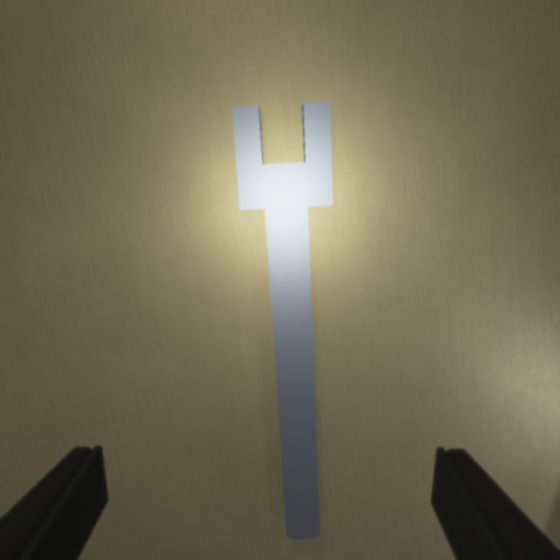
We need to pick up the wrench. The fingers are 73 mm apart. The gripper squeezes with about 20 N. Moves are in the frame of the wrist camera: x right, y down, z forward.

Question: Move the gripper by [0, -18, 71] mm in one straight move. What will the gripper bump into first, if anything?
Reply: Nothing

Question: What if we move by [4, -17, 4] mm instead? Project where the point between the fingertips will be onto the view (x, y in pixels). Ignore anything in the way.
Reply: [288, 392]

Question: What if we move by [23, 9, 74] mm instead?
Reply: [333, 412]

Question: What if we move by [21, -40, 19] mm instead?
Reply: [350, 290]

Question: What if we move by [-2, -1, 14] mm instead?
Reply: [261, 443]

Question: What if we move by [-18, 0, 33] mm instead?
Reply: [211, 423]
